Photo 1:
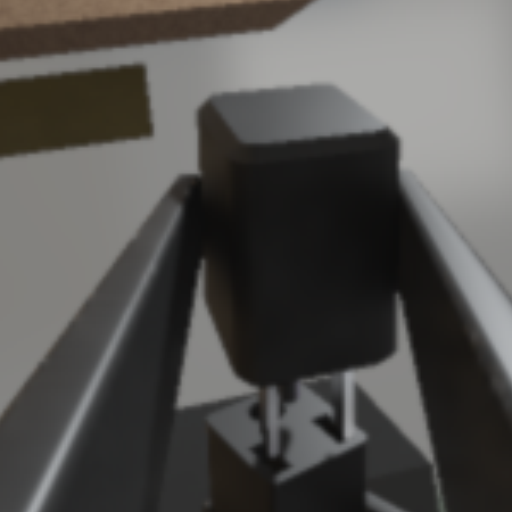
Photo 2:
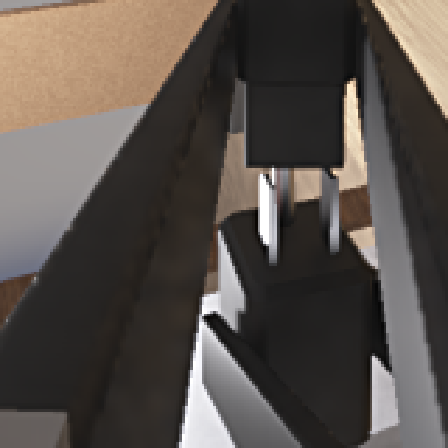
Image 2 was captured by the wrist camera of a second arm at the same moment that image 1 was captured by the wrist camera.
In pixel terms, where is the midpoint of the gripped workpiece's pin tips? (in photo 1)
[297, 417]
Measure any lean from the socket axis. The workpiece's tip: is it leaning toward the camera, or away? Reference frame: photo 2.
away
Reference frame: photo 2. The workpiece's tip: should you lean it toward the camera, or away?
toward
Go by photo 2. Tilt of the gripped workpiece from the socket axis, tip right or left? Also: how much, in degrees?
Left, 1°
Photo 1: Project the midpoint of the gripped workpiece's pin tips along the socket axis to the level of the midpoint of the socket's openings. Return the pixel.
[297, 434]
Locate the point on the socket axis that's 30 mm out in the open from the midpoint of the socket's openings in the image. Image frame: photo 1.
[281, 265]
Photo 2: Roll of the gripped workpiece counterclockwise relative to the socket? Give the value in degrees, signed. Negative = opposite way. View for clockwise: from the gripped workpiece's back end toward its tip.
-18
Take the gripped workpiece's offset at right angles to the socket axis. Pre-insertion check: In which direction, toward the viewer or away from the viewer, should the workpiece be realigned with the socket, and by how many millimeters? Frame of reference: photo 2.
Away from the viewer, 3 mm
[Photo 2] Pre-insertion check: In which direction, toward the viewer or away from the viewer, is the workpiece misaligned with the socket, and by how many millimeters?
Toward the viewer, 3 mm
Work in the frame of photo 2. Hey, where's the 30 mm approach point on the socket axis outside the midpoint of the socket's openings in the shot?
[293, 274]
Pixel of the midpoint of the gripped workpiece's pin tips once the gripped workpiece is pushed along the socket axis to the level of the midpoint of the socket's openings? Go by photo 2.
[291, 148]
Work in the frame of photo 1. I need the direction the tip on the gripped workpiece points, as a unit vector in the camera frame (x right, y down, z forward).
[0.01, 0.97, 0.23]
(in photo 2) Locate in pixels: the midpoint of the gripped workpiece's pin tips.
[291, 162]
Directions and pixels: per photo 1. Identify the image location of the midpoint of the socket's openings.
[285, 427]
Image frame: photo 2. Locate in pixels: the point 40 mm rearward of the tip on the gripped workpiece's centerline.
[292, 343]
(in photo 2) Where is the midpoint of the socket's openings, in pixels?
[294, 142]
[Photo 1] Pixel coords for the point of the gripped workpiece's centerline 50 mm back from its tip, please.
[293, 138]
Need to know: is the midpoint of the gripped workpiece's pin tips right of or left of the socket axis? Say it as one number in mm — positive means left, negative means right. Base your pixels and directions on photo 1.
-2
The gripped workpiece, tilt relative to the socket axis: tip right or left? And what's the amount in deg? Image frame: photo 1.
0°
